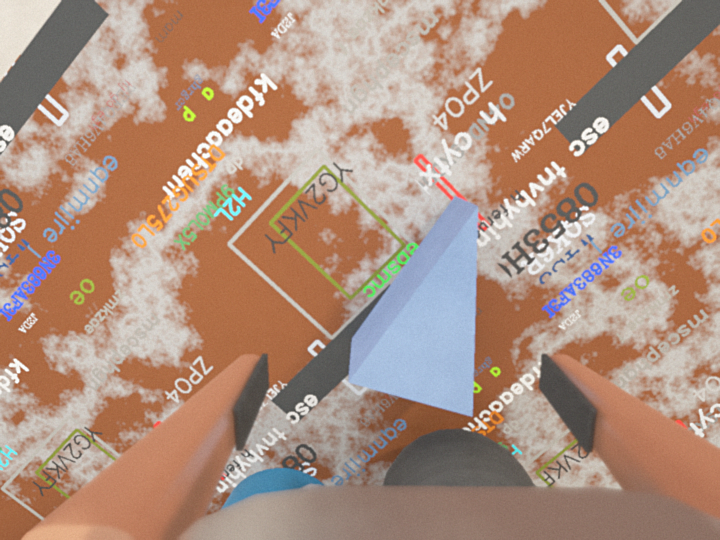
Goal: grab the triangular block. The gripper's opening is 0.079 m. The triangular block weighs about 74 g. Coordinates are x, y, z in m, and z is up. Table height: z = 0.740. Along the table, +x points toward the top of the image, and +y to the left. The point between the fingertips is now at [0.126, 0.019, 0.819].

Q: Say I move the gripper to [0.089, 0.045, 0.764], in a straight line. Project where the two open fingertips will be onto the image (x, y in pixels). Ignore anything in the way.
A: [238, 393] and [425, 394]

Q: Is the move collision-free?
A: No

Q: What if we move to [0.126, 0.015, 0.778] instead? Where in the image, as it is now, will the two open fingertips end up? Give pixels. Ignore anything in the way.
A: [302, 322] and [513, 322]

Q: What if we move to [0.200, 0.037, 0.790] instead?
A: [221, 114] and [471, 112]

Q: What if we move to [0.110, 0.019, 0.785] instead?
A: [289, 370] and [503, 370]
